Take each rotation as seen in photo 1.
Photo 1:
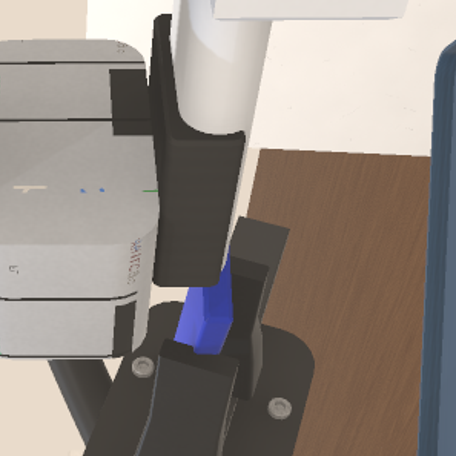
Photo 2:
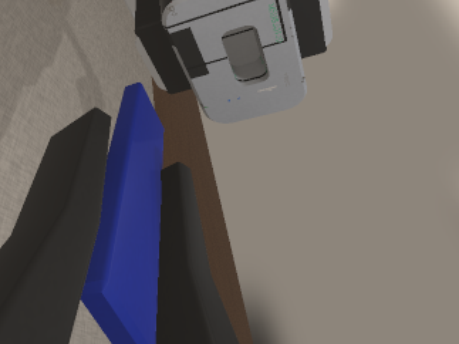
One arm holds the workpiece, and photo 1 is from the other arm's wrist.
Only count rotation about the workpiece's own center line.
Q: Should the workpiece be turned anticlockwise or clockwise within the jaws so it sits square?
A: clockwise
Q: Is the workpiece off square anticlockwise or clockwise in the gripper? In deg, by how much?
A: 20° anticlockwise
